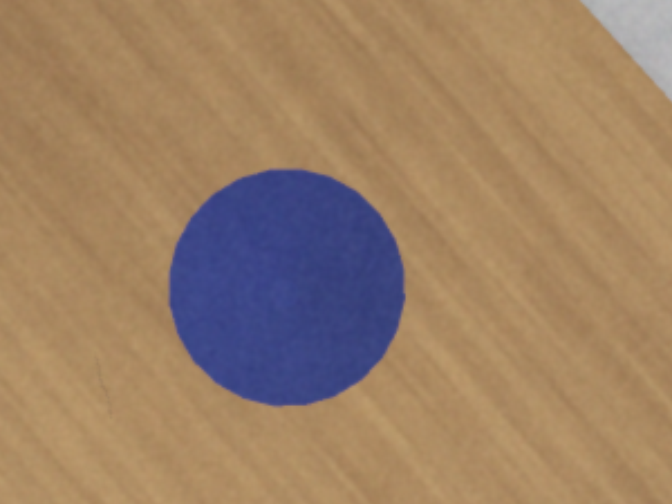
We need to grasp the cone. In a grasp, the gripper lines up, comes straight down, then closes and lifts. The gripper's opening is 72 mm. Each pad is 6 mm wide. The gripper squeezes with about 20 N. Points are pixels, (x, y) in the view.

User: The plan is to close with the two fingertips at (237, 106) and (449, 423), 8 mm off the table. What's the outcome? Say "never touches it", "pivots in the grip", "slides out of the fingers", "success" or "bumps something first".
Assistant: slides out of the fingers
